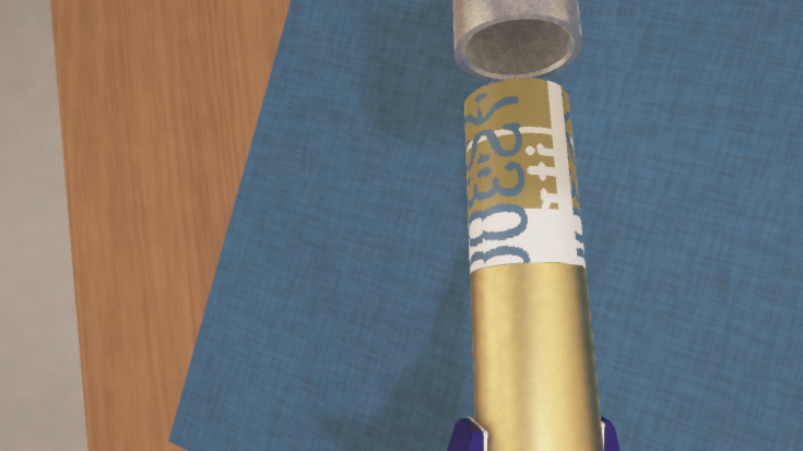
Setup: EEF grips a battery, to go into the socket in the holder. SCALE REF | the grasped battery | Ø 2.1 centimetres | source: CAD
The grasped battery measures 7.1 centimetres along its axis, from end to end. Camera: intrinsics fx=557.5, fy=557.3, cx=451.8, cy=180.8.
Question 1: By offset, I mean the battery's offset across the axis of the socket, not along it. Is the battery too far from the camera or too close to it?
Too far from the camera, by 2.2 mm.

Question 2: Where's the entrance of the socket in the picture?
(517, 52)

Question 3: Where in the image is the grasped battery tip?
(515, 101)

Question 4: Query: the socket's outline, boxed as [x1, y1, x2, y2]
[465, 21, 571, 77]

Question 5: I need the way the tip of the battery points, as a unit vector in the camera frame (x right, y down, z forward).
[-0.02, -0.95, 0.31]

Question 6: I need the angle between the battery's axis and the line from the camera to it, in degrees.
64

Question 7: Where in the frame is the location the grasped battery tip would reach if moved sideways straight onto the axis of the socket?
(520, 96)

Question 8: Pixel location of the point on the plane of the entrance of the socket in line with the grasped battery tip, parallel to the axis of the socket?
(513, 58)

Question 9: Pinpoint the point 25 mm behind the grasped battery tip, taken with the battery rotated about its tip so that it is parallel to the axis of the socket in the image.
(523, 221)
